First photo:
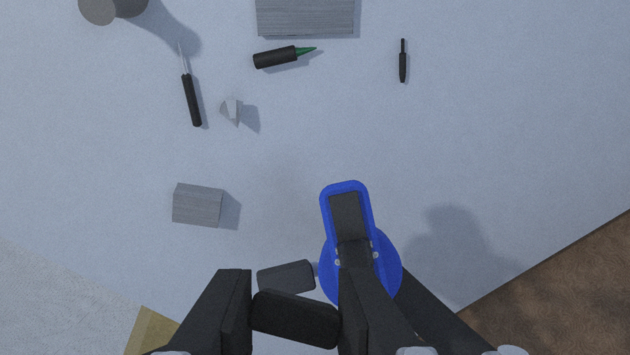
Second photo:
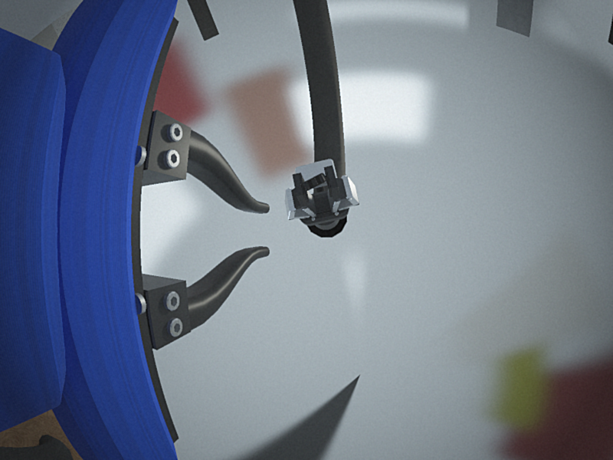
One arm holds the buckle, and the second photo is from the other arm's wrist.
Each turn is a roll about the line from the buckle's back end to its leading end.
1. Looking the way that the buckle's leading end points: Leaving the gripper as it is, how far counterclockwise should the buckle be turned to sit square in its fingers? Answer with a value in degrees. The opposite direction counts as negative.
14.7
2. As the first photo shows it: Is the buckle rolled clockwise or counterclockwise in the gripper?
Clockwise
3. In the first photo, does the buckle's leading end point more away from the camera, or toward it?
Away
